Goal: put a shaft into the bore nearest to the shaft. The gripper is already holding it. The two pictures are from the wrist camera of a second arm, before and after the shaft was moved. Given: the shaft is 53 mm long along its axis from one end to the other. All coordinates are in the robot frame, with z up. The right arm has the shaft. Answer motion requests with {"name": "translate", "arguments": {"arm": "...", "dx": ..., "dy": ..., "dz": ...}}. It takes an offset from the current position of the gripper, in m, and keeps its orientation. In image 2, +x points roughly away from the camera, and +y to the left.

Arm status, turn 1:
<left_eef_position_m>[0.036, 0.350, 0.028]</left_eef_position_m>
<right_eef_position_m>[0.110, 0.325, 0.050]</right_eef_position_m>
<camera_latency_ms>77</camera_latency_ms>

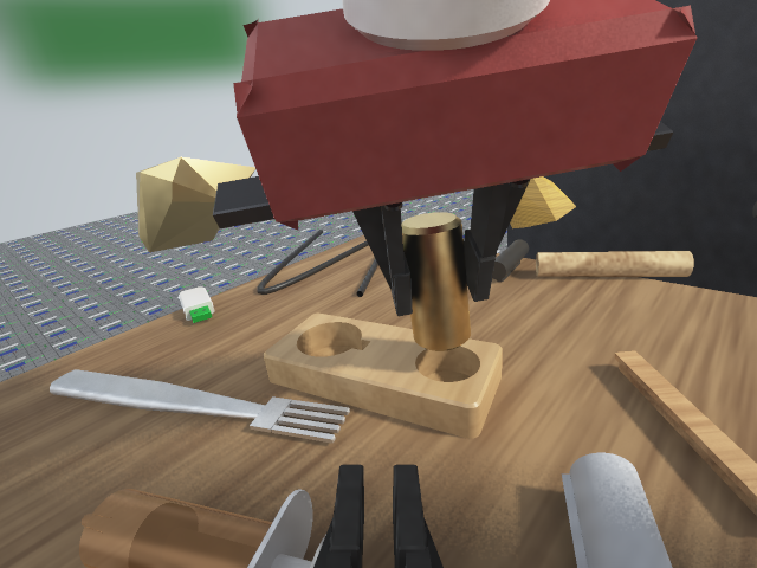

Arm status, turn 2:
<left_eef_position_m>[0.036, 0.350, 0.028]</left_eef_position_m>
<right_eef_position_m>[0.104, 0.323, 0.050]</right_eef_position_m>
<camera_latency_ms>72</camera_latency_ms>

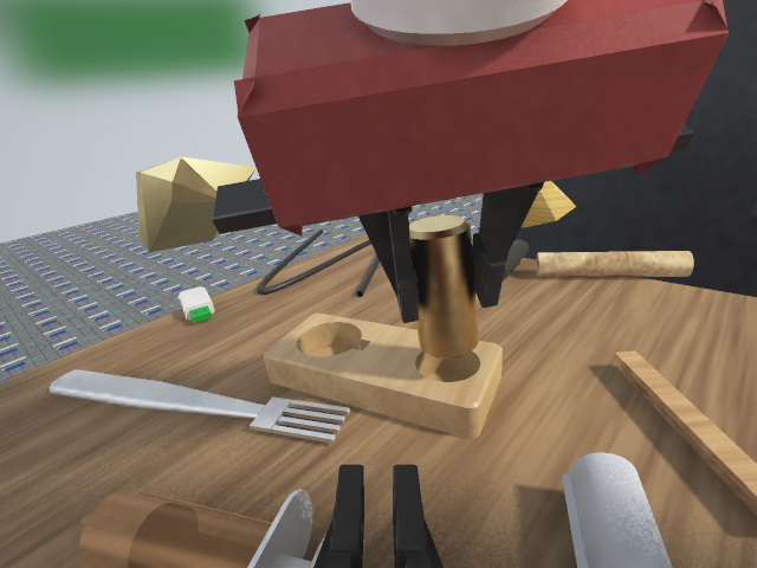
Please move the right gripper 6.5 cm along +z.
{"name": "translate", "arguments": {"arm": "right", "dx": 0.000, "dy": 0.000, "dz": 0.065}}
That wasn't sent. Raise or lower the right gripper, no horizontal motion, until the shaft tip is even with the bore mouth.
{"name": "translate", "arguments": {"arm": "right", "dx": 0.000, "dy": 0.000, "dz": -0.011}}
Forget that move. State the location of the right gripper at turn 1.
[0.110, 0.325, 0.050]
